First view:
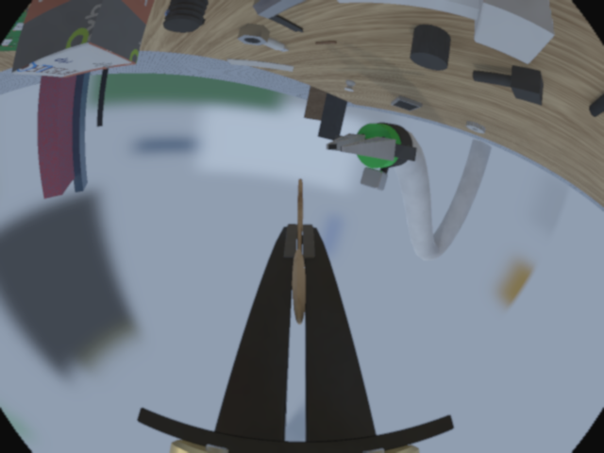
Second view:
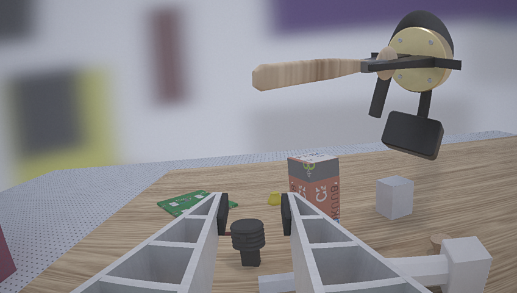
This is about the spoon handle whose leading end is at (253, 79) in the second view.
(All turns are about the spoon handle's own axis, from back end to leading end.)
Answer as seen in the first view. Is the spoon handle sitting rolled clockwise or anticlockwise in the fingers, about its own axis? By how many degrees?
anticlockwise, 5 degrees
